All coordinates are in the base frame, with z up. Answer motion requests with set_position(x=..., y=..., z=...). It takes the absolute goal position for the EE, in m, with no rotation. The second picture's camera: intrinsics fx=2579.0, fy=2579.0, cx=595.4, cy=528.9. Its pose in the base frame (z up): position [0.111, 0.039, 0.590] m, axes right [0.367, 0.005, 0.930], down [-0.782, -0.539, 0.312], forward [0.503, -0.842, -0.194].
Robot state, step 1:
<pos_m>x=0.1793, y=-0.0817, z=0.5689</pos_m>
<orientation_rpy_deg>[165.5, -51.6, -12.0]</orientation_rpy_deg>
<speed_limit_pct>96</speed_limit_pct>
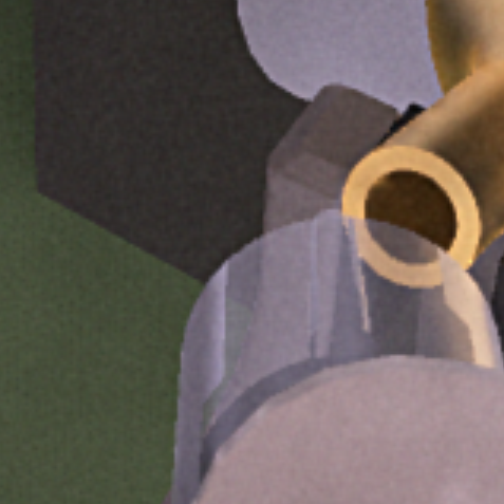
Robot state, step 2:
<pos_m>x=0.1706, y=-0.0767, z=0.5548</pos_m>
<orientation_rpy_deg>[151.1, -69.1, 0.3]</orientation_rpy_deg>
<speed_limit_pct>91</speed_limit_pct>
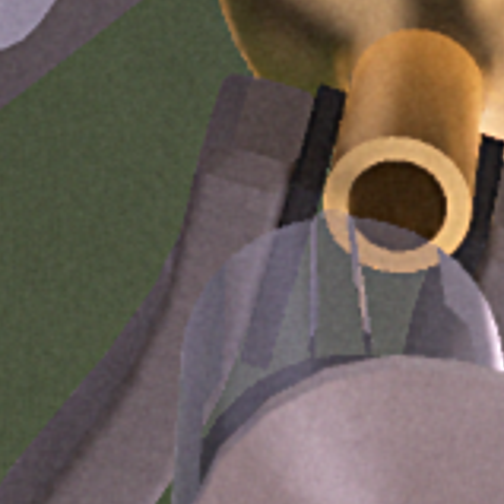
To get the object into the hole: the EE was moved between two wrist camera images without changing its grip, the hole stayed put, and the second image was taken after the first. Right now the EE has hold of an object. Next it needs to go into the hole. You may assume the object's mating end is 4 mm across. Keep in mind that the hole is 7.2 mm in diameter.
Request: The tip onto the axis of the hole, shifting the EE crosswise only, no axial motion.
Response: set_position(x=0.1722, y=-0.0766, z=0.5587)
